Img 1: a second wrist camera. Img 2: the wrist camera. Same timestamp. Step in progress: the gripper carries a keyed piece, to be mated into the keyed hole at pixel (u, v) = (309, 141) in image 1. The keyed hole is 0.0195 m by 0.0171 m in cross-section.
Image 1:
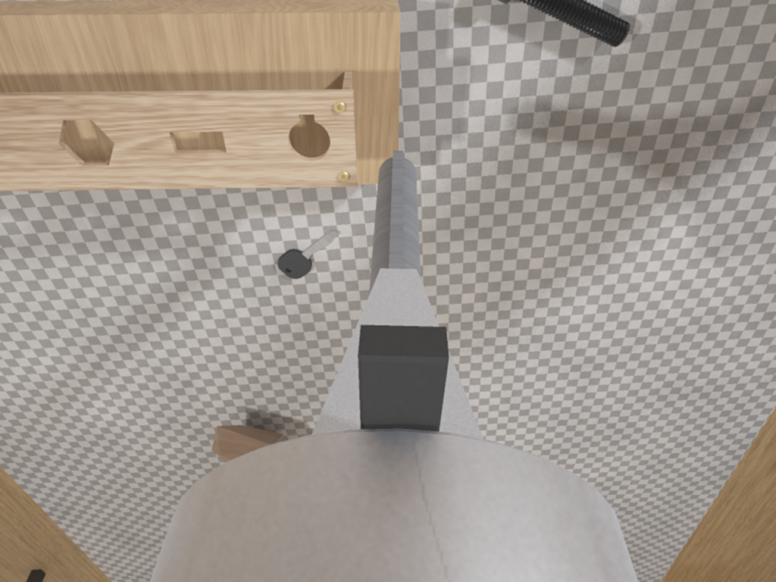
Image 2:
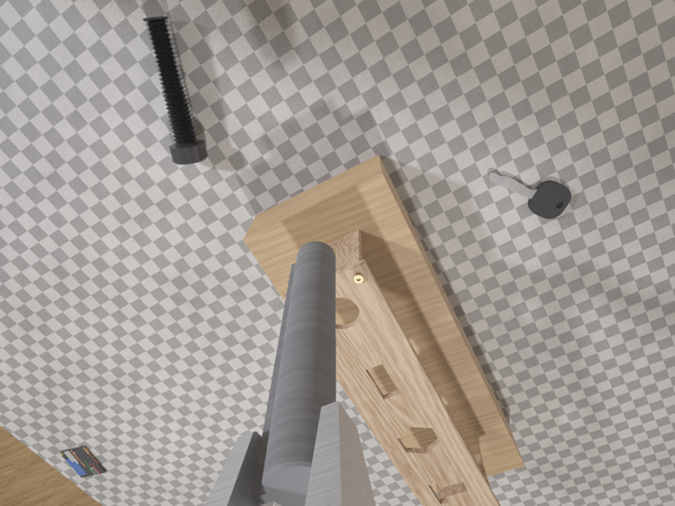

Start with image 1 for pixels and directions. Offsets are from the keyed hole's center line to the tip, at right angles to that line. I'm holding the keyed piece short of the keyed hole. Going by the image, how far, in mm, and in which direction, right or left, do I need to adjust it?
36.0 mm, left
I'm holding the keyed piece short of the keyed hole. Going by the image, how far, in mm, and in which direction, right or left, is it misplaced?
36.0 mm, right
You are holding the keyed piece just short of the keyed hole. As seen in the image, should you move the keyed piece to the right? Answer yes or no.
No
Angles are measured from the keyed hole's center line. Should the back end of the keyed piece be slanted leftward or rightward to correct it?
It should be slanted rightward.
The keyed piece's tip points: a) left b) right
b
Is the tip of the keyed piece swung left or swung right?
It's swung right.
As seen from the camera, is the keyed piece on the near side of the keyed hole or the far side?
far
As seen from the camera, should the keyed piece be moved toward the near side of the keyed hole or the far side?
near
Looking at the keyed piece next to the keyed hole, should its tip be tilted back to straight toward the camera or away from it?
Its tip should be tilted back away from the camera.
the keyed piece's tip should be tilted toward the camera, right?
no
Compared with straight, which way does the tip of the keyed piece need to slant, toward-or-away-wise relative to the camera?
Away from the camera
